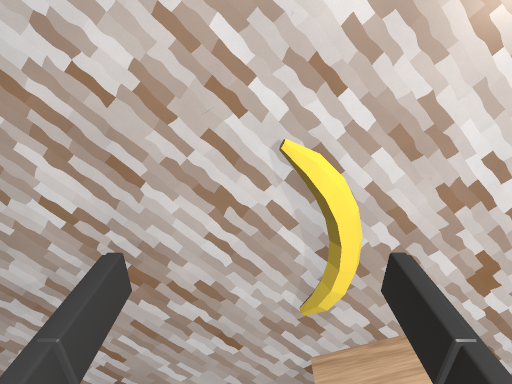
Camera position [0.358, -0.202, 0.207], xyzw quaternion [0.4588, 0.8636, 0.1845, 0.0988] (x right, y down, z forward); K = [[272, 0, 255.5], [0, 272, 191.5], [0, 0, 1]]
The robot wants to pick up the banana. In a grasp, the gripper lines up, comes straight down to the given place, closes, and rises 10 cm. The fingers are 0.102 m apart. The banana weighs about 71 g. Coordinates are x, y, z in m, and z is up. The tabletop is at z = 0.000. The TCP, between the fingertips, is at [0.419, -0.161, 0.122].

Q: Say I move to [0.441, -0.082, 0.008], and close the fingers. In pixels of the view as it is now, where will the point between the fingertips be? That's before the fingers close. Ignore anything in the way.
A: [317, 239]

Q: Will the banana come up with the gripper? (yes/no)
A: yes
